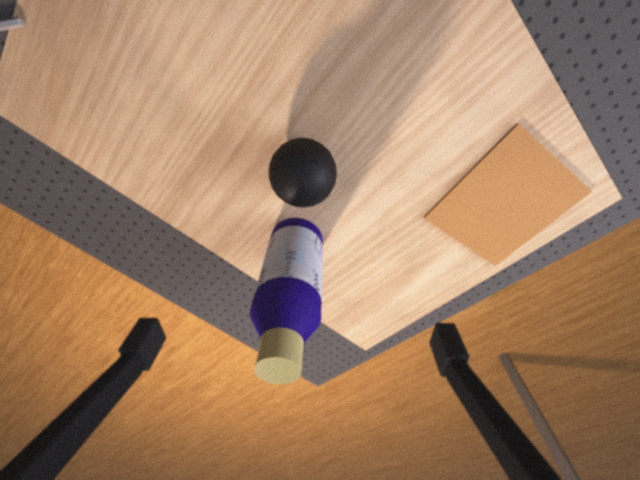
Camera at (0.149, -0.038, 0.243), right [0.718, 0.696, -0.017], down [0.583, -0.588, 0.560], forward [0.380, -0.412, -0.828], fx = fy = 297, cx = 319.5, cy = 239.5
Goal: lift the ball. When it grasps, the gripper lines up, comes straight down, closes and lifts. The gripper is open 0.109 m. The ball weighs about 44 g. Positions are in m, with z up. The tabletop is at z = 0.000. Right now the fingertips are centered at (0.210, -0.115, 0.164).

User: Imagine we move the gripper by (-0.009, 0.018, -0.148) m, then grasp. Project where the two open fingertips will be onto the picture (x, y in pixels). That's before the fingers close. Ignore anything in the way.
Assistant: (248, 159) and (388, 161)

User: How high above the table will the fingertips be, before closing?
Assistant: 0.016 m

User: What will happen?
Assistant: It's held firmly, and lifts cleanly.
